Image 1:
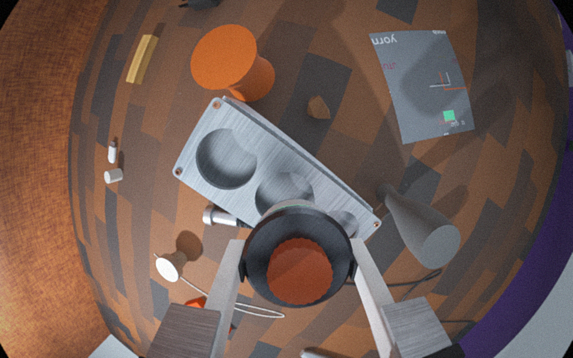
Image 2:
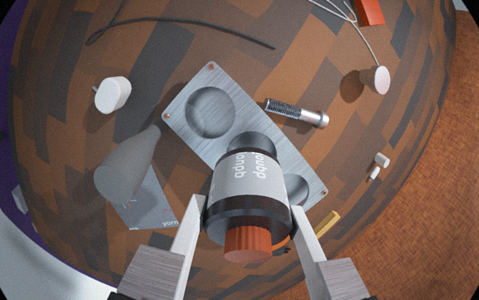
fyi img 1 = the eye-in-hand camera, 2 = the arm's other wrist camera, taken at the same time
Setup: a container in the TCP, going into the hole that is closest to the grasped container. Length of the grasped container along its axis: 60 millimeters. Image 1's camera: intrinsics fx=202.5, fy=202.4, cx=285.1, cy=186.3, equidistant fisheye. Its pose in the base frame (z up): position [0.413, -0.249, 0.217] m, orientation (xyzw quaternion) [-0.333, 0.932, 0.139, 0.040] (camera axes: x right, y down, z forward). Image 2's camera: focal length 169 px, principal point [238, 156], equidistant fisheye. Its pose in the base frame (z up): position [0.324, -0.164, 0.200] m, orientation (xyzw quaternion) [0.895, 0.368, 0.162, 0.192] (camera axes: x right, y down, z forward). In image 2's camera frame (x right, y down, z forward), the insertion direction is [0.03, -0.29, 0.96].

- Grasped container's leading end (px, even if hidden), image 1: [294, 235]
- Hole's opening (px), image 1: [285, 200]
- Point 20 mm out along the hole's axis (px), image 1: [286, 213]
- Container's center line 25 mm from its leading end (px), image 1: [296, 247]
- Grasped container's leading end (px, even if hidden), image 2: [247, 172]
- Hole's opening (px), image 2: [251, 157]
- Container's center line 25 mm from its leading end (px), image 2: [248, 201]
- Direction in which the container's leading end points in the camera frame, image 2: [0.03, -0.62, 0.78]
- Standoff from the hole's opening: 45.5 mm
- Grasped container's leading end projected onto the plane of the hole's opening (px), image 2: [247, 154]
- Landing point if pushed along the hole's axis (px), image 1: [290, 202]

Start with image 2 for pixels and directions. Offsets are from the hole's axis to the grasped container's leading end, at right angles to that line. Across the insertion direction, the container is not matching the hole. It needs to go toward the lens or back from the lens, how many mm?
Back from the lens, 2.7 mm.

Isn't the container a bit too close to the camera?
Yes

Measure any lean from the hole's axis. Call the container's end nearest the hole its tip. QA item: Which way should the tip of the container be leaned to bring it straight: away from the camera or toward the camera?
The tip should be leaned 22° away from the camera.

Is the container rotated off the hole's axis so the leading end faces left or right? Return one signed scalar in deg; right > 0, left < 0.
2

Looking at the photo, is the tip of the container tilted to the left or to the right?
To the right.

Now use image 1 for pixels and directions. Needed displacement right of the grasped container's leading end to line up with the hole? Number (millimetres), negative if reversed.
-4.3

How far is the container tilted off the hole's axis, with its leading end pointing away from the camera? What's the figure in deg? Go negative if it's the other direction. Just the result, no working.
22
